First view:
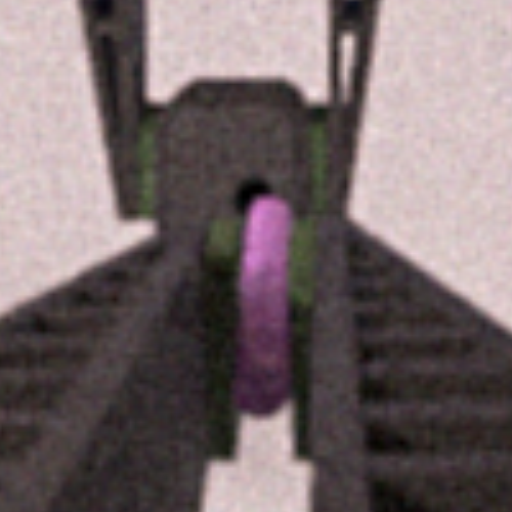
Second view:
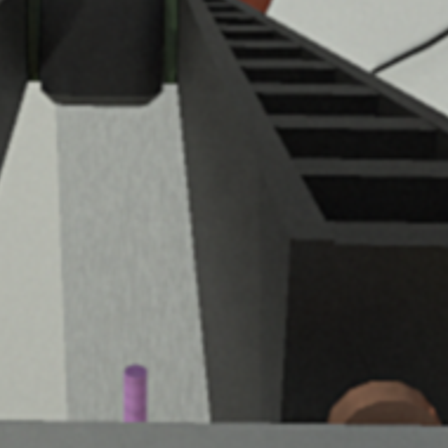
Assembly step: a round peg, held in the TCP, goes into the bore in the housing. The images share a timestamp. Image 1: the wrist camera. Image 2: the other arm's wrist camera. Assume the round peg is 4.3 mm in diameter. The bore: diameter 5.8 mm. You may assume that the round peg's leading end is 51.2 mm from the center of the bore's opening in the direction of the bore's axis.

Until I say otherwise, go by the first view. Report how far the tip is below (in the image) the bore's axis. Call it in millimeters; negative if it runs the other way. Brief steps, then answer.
Tip at (270, 217), bore at (253, 197)
Gap along the axis ≈ 51.2 mm
Pushed straight in, it lands at (280, 164)
Its miss has a component of 32.5 px up in the image
Scale that way ≈ 7.13 px/mm
Offset = 32.5 / 7.13 = 4.6 mm
=> -4.6
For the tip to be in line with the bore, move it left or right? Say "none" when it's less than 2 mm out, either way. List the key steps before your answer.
Tip at (270, 217), bore at (253, 197)
Gap along the axis ≈ 51.2 mm
Pushed straight in, it lands at (280, 164)
Its miss has a component of 26.6 px right
Scale that way ≈ 7.18 px/mm
Offset = 26.6 / 7.18 = 3.7 mm
=> Left
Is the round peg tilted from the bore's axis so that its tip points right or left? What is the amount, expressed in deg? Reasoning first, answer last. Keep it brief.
Tip at (270, 217)
50 mm back along its center line: (264, 332)
If it were straight, that would be at (254, 301)
The difference has a component of 9.8 px right
At about 11.83 px/mm, that's 9.8 / 11.83 = 0.8 mm
Its tail end leans asin(0.8 / 50) = 1° that way, so its tip points left
=> Left, 1°
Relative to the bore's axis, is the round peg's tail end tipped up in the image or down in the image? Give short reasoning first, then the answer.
Tip at (270, 217)
50 mm back along its center line: (264, 332)
If it were straight, that would be at (254, 301)
The difference has a component of 30.5 px down in the image
At about 11.63 px/mm, that's 30.5 / 11.63 = 2.6 mm
Its tail end leans asin(2.6 / 50) = 3° that way, so its tip points up in the image
=> Down
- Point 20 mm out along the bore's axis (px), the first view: (248, 217)
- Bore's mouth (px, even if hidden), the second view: (120, 92)
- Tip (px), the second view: (135, 371)
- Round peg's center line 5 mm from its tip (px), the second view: (135, 396)
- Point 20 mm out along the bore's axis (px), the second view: (119, 197)
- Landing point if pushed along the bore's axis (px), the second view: (140, 98)
